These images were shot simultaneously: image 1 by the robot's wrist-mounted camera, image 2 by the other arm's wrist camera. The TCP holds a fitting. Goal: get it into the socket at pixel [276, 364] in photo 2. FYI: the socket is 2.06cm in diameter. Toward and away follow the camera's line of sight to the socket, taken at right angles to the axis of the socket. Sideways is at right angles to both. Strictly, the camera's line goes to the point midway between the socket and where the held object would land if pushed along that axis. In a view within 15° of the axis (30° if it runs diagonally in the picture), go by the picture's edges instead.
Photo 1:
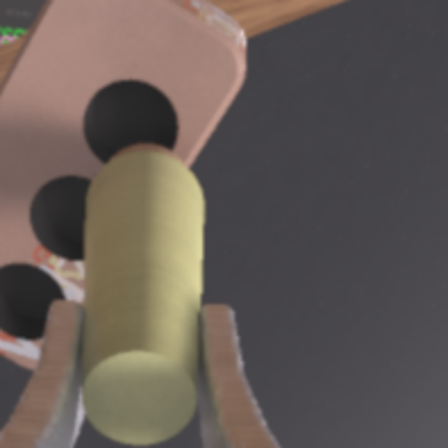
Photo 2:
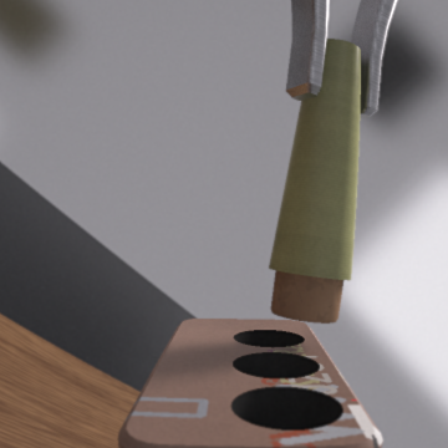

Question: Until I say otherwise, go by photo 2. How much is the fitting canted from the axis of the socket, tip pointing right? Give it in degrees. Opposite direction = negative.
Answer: -5

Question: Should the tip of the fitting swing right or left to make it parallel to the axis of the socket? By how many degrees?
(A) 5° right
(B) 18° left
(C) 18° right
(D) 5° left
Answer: A

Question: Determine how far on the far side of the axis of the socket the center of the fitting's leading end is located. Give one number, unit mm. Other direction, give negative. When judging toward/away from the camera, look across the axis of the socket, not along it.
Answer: 19.1

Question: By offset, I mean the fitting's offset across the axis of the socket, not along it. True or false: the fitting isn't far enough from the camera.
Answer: False

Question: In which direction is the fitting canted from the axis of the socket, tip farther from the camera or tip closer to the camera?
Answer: closer

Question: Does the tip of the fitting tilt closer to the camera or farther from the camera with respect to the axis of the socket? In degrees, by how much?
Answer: closer, 3°
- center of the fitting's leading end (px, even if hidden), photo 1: [145, 186]
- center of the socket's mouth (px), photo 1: [74, 219]
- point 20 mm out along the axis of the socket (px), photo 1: [54, 255]
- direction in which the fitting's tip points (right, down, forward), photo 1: [-0.01, -0.28, 0.96]
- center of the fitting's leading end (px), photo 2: [304, 316]
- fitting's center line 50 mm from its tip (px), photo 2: [327, 134]
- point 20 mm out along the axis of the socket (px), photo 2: [279, 279]
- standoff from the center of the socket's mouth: 7.9 mm
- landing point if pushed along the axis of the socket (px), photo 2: [302, 344]
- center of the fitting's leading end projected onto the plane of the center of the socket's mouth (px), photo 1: [149, 174]
